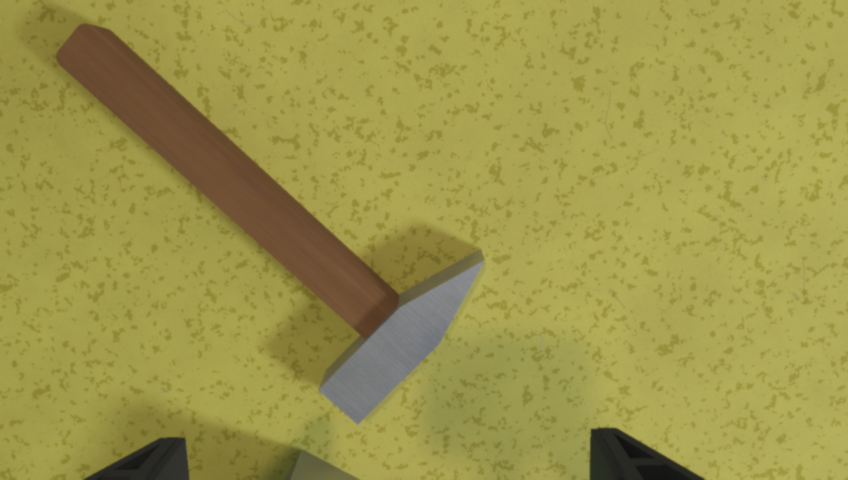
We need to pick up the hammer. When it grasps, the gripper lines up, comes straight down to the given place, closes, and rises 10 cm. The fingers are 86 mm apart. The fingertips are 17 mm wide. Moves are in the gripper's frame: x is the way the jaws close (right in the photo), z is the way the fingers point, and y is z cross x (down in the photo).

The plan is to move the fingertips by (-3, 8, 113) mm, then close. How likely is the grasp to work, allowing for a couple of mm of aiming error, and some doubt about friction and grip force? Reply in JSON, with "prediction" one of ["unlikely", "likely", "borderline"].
{"prediction": "borderline"}
